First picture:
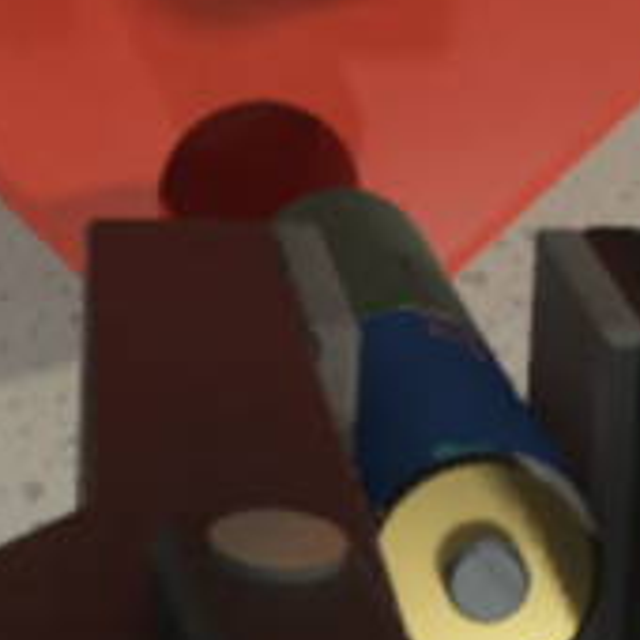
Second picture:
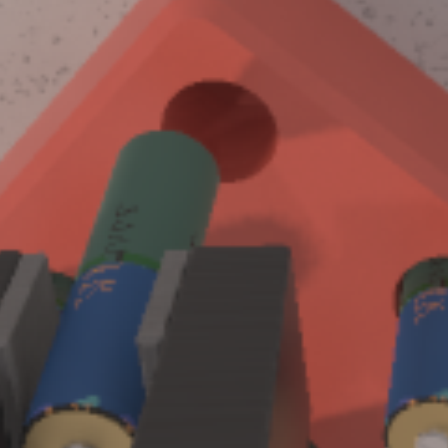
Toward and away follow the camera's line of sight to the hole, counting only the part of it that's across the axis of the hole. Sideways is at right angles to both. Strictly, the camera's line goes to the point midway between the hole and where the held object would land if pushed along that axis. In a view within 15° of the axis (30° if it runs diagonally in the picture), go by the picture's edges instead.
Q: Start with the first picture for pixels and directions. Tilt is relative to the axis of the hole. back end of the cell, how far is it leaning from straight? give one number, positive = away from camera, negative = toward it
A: -2.9°
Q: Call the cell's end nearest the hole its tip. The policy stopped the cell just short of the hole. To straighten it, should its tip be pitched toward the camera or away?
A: Its tip should be pitched toward the camera.
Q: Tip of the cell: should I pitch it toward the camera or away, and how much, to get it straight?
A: Toward, 2.9°
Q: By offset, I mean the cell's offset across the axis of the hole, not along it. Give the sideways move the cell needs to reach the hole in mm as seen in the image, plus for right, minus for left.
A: -2.8 mm
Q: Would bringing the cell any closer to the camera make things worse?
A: No
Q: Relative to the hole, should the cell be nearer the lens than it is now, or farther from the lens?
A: Nearer
